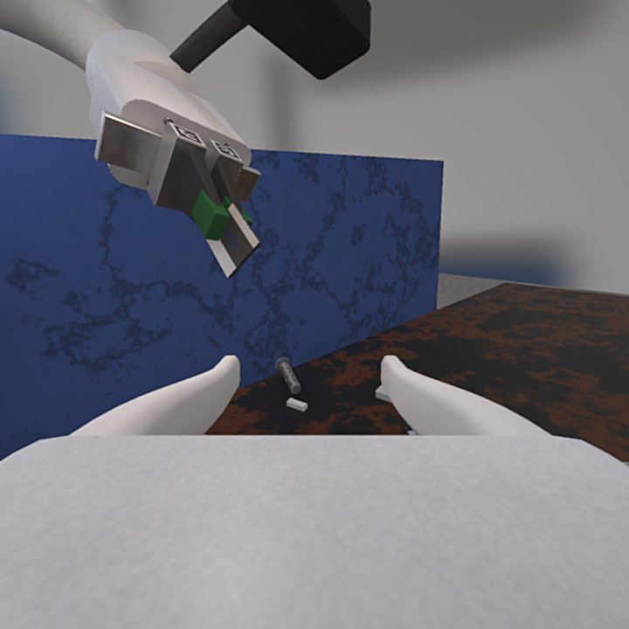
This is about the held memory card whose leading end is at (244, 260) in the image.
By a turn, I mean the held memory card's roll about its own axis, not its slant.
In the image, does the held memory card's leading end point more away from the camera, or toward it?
Toward
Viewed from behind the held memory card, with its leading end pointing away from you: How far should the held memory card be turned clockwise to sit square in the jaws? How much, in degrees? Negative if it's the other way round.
+16
